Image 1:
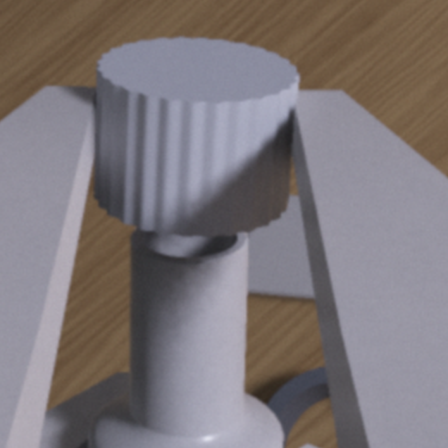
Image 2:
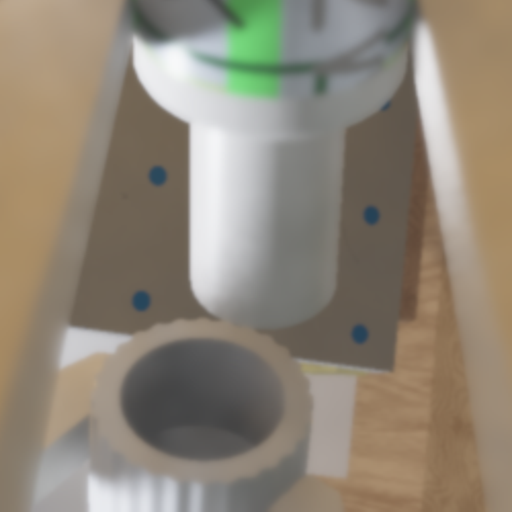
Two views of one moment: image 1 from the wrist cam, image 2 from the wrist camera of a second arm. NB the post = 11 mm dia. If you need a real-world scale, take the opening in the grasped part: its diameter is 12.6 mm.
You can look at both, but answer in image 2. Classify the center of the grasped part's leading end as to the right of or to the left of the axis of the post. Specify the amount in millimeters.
4 mm left
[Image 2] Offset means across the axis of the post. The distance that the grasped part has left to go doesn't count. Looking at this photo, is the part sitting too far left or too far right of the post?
It's sitting too far left.
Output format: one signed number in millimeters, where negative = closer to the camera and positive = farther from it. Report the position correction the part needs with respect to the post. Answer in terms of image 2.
5
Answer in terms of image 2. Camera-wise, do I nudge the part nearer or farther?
farther
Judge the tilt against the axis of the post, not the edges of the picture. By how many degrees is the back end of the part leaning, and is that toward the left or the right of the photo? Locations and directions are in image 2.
2°, toward the left.
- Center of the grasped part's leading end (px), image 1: (191, 195)
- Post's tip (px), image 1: (189, 236)
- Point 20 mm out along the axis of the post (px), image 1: (192, 27)
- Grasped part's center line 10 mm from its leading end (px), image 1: (197, 85)
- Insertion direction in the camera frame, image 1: [-0.02, 0.94, 0.33]
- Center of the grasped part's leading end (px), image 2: (202, 397)
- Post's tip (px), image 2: (263, 280)
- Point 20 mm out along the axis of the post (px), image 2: (258, 463)
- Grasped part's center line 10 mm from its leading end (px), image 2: (197, 487)
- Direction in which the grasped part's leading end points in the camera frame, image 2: [0.07, -0.85, -0.52]
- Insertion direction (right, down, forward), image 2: [0.03, -0.85, -0.52]
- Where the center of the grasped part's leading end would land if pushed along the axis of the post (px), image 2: (203, 328)
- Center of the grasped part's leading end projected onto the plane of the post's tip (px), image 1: (189, 268)
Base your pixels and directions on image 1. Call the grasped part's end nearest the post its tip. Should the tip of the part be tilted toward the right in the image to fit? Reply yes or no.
yes
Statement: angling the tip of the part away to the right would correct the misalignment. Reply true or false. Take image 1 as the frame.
true
